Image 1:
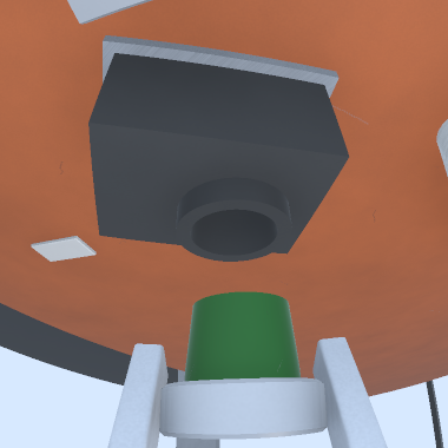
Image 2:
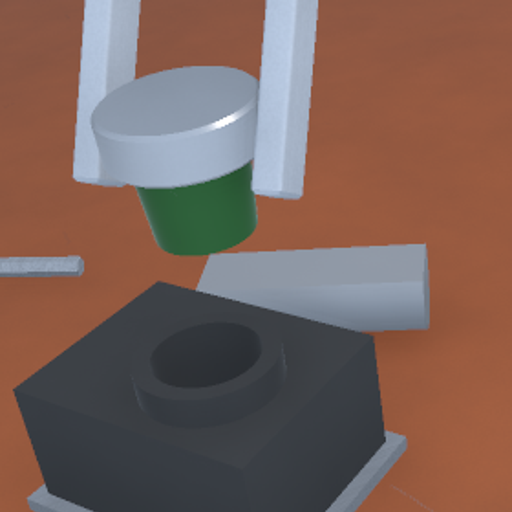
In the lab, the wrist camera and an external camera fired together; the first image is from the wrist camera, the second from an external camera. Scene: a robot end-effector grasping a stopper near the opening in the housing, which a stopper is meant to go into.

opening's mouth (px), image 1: (234,234)
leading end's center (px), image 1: (240,308)
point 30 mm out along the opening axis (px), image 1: (237,324)
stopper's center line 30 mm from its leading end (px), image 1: (243,424)
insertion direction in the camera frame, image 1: [0.00, -0.73, 0.69]
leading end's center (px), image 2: (206,228)
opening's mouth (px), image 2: (206,353)
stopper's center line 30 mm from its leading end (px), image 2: (178,111)
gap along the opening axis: 29 mm
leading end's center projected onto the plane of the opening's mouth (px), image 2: (227,330)
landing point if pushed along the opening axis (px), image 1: (237,215)
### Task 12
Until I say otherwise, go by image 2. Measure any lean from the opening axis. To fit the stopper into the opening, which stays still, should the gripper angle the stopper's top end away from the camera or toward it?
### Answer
Angle the top end 2 degrees away from the camera.
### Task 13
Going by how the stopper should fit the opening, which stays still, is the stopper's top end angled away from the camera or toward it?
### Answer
The top end is angled 2 degrees toward the camera.
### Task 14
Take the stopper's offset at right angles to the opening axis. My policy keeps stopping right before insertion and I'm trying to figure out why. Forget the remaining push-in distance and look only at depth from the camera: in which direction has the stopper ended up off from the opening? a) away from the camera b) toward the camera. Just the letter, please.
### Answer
a
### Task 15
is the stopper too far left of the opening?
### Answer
no
